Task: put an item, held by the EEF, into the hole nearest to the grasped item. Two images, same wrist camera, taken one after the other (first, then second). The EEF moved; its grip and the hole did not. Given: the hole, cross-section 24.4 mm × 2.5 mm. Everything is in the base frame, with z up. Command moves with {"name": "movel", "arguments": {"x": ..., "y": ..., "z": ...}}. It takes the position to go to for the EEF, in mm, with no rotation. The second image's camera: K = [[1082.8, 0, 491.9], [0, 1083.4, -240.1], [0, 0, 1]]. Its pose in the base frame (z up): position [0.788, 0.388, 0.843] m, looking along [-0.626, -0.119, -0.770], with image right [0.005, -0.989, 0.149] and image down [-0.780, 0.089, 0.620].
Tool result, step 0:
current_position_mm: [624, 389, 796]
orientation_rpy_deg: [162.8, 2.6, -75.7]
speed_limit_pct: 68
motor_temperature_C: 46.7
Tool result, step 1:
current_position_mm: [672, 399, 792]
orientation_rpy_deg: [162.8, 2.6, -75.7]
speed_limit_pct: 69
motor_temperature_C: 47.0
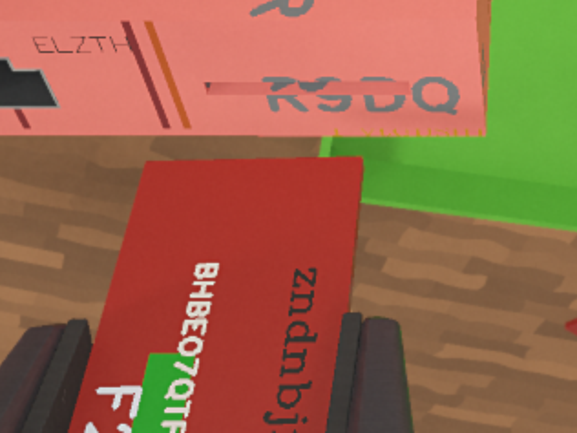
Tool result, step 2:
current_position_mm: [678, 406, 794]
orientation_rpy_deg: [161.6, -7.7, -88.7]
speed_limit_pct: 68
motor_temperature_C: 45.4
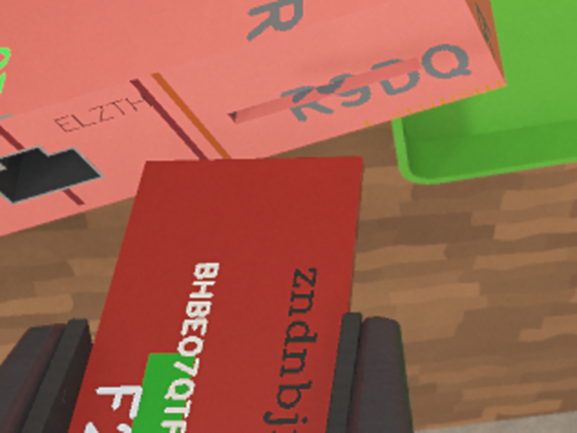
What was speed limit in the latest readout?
68%
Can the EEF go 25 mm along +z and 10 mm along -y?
{"name": "movel", "arguments": {"x": 678, "y": 396, "z": 819}}
